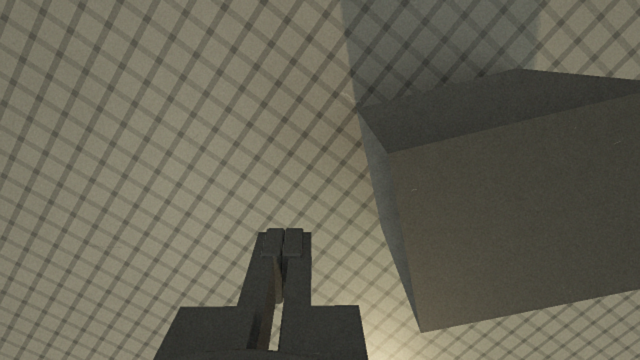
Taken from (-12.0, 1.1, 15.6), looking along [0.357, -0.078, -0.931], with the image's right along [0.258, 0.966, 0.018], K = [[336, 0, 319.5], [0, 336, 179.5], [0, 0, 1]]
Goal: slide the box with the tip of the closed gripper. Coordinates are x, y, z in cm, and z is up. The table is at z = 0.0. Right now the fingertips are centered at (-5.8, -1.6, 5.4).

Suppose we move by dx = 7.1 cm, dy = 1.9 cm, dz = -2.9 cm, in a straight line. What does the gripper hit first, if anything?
Nothing

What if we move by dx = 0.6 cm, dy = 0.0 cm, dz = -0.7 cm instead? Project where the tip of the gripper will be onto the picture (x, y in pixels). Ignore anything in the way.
(291, 253)
